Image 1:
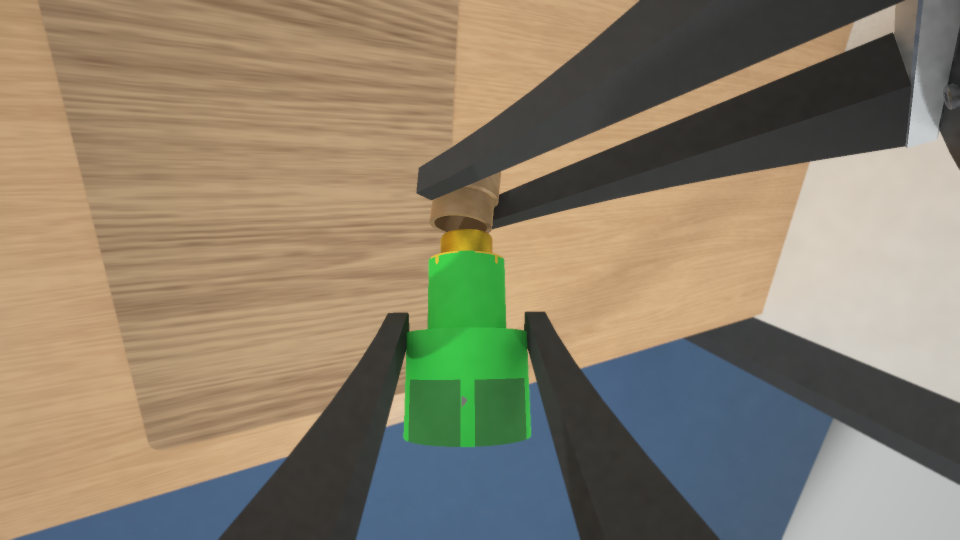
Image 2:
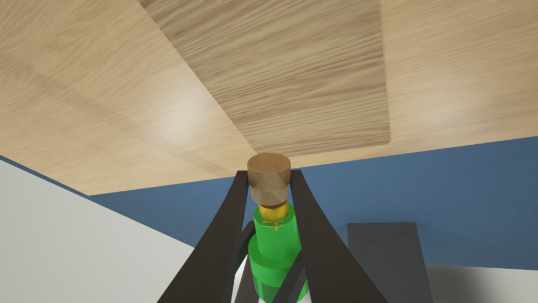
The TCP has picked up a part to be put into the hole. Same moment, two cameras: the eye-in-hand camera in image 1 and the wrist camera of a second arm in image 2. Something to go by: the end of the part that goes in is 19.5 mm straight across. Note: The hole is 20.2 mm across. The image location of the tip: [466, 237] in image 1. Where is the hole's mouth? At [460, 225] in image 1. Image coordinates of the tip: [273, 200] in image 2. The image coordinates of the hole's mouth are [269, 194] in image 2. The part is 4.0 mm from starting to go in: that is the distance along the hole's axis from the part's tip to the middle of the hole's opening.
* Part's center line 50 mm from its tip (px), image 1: [467, 373]
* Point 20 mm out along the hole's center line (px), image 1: [454, 277]
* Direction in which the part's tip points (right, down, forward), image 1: [-0.01, -0.97, 0.24]
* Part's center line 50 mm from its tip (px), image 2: [279, 259]
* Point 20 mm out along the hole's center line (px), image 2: [269, 218]
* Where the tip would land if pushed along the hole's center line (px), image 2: [273, 195]
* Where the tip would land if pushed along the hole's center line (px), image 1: [467, 227]
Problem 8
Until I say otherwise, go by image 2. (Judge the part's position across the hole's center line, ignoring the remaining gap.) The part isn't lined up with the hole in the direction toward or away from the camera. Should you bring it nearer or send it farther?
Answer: Farther
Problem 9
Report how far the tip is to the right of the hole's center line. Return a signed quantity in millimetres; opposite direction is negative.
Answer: 2.3
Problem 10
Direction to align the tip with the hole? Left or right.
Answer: Left
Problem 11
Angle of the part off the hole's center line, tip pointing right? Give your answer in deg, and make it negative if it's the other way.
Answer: -5.1
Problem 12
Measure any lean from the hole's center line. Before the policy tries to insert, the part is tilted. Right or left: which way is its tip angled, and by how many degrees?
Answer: Left, 5.1 degrees
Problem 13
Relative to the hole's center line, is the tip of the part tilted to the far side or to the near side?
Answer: Far side
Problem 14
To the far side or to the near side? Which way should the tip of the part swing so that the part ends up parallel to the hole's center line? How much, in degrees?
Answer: Near side, 3.9°
